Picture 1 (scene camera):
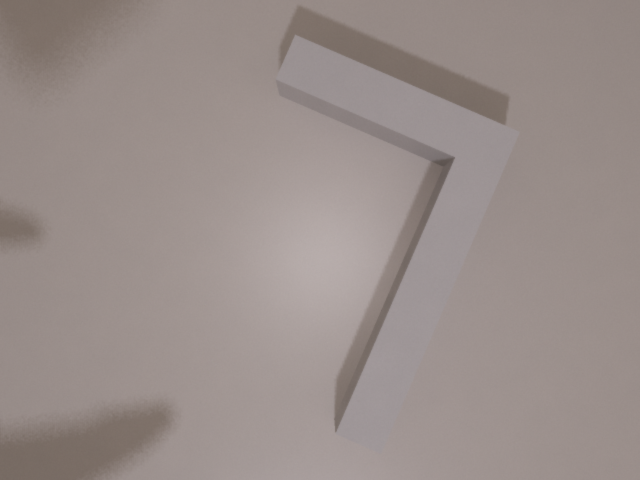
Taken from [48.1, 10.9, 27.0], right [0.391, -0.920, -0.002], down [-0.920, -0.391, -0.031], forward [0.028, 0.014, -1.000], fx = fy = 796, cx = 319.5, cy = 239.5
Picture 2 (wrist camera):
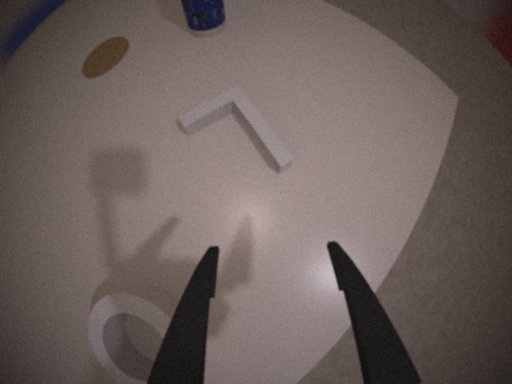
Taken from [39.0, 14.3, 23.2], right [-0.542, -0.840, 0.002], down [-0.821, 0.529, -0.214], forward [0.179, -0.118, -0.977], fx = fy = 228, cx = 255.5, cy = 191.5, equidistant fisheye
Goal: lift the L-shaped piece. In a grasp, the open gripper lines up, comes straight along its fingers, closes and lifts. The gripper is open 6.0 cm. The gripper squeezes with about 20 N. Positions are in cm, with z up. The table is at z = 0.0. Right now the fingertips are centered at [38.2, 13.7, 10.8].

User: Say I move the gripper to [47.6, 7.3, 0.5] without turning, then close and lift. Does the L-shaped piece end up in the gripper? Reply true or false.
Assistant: true

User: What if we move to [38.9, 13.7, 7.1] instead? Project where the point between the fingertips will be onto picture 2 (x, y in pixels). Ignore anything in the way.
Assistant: [263, 236]

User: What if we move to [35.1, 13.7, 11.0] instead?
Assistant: [304, 292]

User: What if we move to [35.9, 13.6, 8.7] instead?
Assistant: [291, 274]

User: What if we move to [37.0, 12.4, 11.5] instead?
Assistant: [308, 251]

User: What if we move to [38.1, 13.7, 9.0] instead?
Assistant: [272, 246]

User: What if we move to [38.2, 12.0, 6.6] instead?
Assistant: [288, 232]

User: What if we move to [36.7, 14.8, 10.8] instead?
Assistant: [271, 280]
